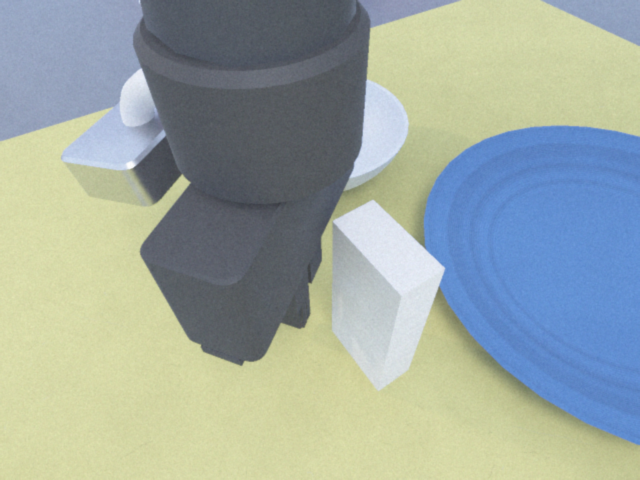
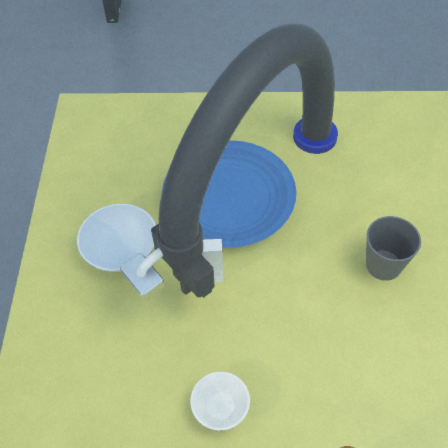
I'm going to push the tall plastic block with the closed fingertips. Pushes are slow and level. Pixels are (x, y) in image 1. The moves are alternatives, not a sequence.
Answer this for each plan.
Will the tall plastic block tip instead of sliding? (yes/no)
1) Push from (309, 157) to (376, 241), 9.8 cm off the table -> yes
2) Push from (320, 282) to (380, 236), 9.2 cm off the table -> yes
